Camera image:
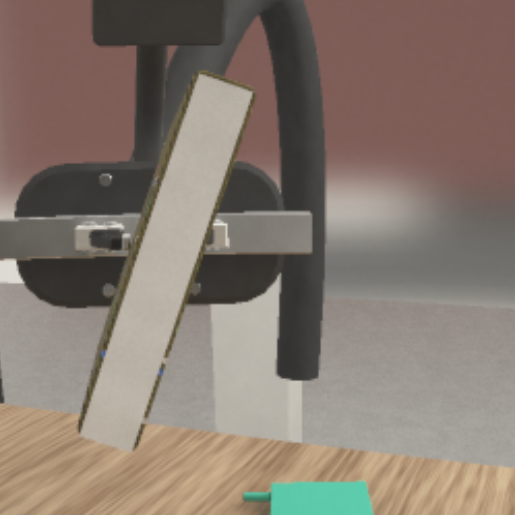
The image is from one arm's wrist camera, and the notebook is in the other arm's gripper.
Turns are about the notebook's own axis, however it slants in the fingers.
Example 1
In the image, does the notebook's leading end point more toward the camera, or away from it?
toward

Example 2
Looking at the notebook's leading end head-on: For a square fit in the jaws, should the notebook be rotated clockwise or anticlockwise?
anticlockwise

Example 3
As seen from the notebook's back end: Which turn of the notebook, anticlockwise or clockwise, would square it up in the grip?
clockwise
